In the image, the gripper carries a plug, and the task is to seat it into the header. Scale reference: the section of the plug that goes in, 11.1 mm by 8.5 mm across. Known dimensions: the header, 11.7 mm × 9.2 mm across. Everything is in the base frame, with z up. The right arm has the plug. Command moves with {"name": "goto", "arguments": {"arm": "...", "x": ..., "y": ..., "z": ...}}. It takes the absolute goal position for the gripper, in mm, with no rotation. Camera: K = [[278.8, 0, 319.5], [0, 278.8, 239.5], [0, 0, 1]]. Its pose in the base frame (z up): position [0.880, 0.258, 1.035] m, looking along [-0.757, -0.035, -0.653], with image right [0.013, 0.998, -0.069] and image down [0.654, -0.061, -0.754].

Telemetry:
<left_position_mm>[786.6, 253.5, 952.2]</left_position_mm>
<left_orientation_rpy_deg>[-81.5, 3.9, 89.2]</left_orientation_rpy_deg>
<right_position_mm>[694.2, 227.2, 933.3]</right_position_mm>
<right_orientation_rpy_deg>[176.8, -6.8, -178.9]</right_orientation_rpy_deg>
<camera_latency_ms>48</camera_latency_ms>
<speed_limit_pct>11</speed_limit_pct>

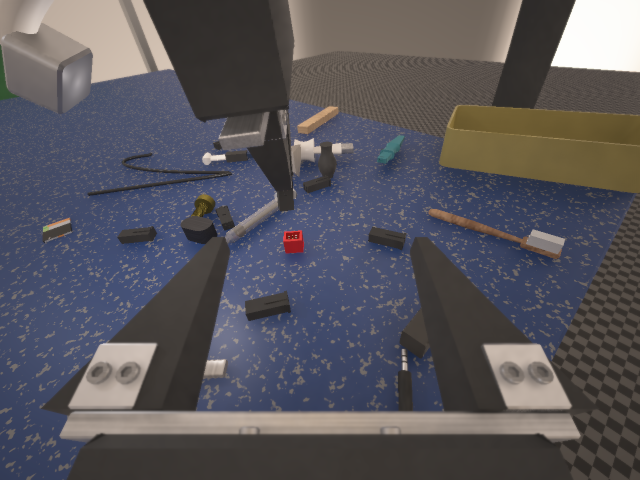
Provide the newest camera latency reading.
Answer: 48 ms
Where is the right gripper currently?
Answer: [694.2, 227.2, 933.3]
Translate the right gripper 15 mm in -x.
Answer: {"name": "goto", "arguments": {"arm": "right", "x": 679.2, "y": 227.2, "z": 933.3}}
